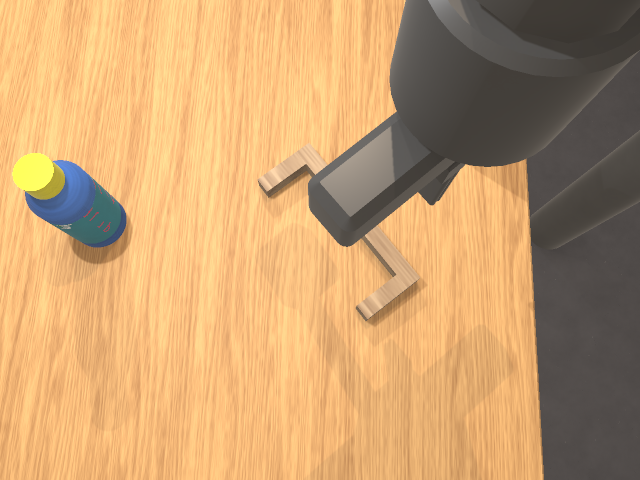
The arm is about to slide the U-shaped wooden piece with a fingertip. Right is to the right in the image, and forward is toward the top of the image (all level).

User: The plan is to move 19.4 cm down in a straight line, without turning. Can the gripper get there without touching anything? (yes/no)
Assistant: no
